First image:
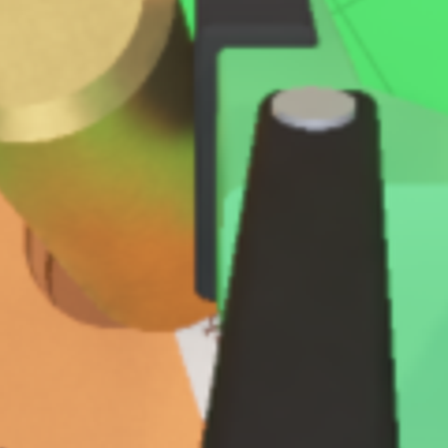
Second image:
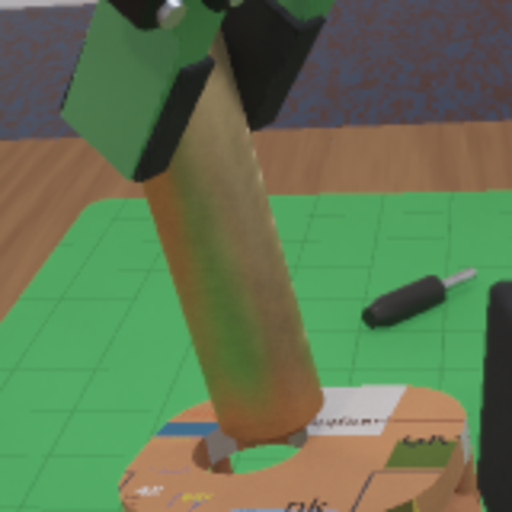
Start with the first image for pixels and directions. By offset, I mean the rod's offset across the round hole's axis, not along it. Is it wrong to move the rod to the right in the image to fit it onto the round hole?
Yes
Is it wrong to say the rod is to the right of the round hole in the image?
No
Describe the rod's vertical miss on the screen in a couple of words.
Too far down
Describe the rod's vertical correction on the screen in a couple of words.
Move it up
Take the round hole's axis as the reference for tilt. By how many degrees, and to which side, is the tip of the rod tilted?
4° to the right
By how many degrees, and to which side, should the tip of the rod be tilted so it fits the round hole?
4° to the left
